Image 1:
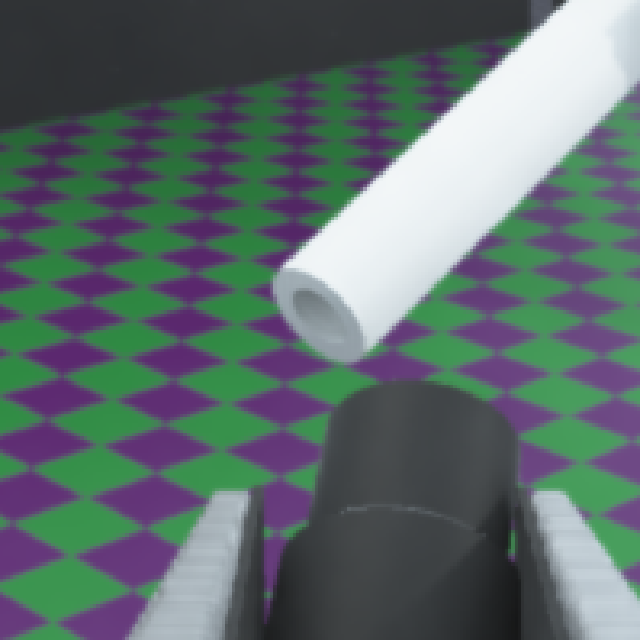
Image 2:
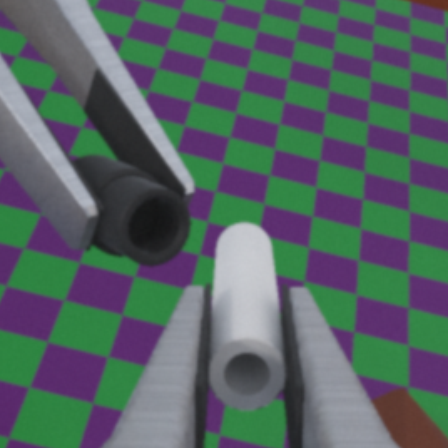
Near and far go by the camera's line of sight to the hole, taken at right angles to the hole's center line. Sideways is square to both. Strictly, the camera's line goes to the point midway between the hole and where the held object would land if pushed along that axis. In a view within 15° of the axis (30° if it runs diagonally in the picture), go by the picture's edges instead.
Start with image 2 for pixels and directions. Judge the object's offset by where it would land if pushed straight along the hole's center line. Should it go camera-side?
Yes.
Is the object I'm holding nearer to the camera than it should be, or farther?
It's farther than it should be.
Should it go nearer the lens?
Yes
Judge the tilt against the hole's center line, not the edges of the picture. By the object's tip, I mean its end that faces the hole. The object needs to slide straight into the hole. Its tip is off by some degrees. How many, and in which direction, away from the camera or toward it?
27.8 degrees, away from the camera.
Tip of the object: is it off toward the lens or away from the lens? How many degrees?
Away from the lens, 27.8°
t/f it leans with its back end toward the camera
true
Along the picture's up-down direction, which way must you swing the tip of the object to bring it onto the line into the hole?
Downward
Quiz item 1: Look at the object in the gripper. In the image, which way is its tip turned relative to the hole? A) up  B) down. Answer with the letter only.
A
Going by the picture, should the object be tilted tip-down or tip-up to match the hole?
tip-down
